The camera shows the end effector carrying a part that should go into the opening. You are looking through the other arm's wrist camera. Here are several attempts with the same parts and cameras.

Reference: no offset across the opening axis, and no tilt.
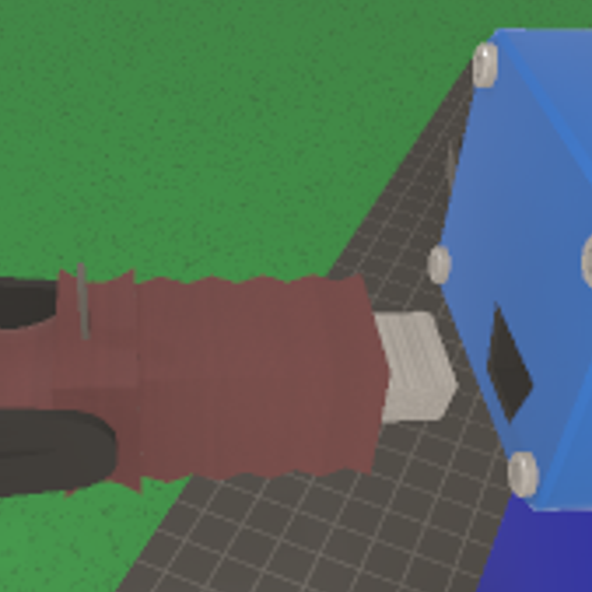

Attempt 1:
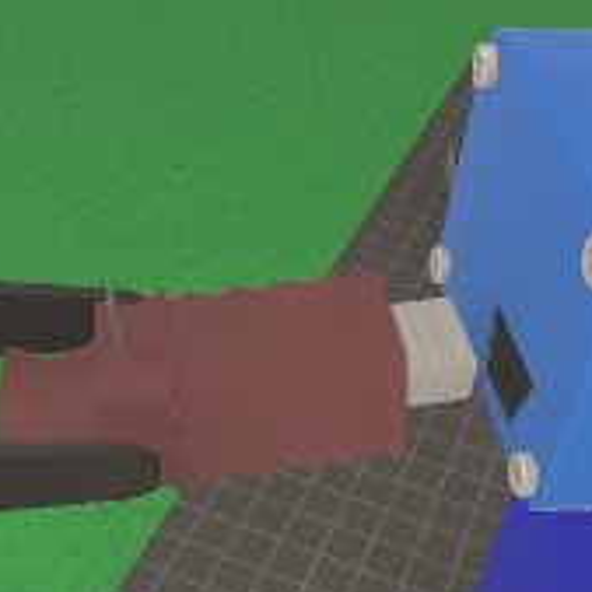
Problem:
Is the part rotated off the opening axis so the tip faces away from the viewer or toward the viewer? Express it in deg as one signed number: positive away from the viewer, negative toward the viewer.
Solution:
-5

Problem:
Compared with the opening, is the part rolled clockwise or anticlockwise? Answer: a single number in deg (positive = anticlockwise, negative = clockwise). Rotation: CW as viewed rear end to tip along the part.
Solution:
1

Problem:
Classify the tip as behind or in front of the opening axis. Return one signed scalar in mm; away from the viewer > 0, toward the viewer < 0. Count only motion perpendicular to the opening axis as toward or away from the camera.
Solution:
5.3
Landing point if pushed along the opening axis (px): (493, 351)
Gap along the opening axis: 5.1 mm

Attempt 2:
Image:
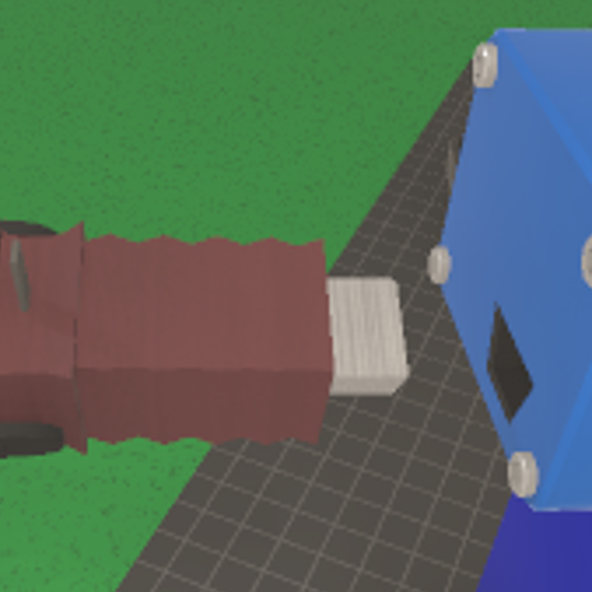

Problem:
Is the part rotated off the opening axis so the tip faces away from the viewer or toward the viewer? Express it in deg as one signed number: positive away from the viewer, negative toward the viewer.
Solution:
-3

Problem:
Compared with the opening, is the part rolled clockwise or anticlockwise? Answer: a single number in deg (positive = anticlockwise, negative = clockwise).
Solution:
-15

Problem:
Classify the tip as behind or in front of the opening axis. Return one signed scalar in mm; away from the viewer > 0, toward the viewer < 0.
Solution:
-3.6
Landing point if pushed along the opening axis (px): (514, 341)
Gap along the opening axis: 18.2 mm

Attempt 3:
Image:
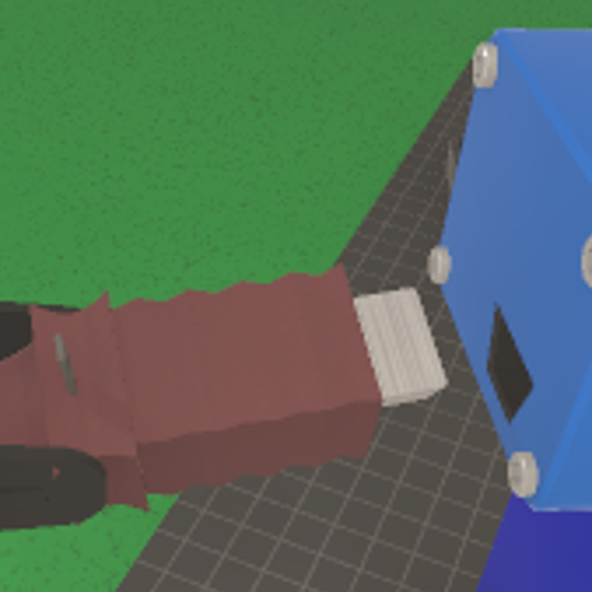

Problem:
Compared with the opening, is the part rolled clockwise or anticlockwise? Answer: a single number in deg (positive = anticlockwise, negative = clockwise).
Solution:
-20

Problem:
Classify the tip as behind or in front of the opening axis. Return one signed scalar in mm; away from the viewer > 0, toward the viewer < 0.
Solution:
-0.3
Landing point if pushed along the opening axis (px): (505, 348)
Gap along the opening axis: 12.6 mm

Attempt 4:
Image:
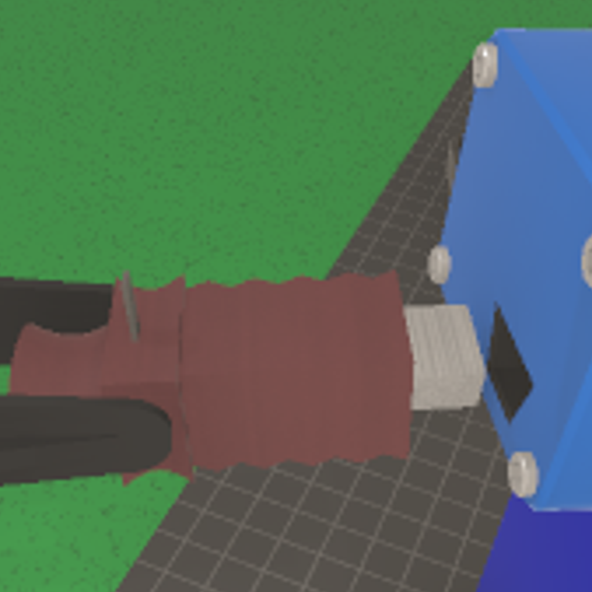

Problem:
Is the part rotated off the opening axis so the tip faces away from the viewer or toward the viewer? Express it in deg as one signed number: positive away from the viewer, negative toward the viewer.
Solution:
-8

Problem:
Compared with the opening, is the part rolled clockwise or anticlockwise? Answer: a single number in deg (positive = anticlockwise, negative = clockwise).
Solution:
1

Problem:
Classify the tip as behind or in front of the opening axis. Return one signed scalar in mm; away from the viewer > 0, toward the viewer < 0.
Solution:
4.9
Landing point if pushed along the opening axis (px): (494, 359)
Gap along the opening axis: 3.3 mm

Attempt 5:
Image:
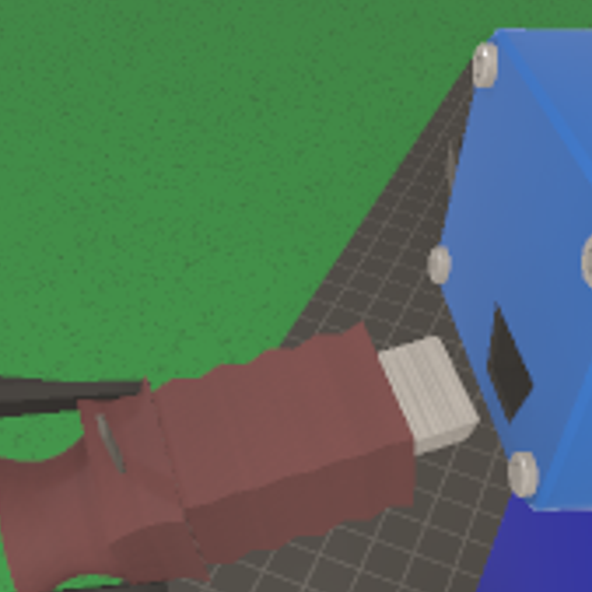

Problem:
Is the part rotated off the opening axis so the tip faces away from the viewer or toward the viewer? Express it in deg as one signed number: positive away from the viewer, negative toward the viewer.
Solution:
-3

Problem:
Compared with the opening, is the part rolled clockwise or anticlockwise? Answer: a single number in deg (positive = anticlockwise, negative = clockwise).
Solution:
-11

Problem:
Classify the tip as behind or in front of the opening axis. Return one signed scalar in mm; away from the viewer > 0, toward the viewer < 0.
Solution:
3.2
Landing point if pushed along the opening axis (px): (498, 392)
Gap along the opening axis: 6.8 mm

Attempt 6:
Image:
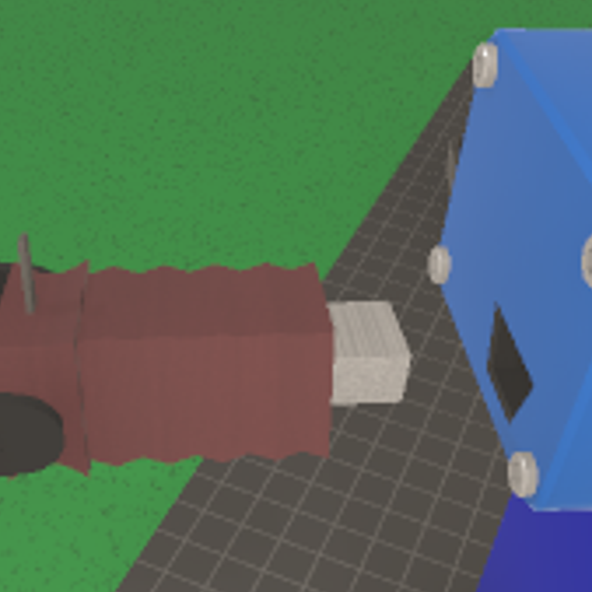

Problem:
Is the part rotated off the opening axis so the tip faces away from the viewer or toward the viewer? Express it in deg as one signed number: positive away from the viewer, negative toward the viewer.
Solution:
-3

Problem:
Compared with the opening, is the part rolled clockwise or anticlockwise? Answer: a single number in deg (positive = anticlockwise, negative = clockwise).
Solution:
12

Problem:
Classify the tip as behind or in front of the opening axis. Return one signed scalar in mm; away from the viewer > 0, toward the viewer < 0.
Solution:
-2.8
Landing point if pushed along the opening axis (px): (512, 352)
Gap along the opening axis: 17.8 mm

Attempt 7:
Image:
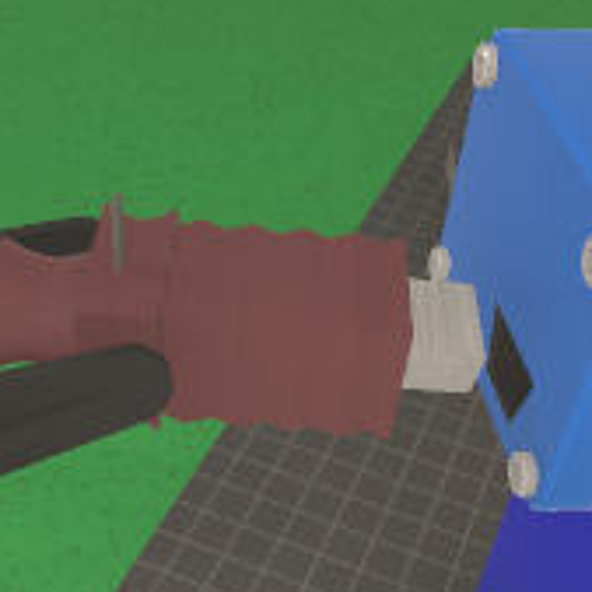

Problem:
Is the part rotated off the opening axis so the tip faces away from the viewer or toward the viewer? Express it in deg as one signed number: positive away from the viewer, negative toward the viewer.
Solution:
-7

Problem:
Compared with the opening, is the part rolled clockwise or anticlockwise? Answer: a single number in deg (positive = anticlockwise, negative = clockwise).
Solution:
-1

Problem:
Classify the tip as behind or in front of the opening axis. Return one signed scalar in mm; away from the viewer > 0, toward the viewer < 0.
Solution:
-3.6
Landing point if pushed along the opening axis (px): (514, 343)
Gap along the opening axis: 6.4 mm
